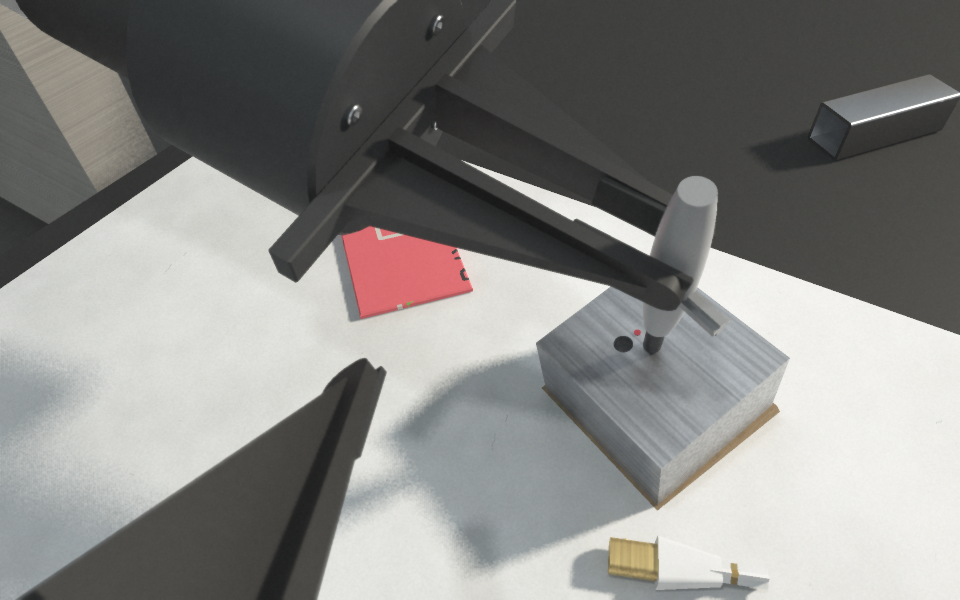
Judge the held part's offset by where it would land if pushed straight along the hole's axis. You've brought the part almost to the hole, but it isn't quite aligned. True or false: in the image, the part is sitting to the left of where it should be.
False

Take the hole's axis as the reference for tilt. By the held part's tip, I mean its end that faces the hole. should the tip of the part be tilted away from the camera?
no

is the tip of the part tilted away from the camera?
yes

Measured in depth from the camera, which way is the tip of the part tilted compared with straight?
Away from the camera

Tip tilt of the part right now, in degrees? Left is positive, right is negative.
+6°

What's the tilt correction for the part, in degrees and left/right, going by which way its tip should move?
6° right
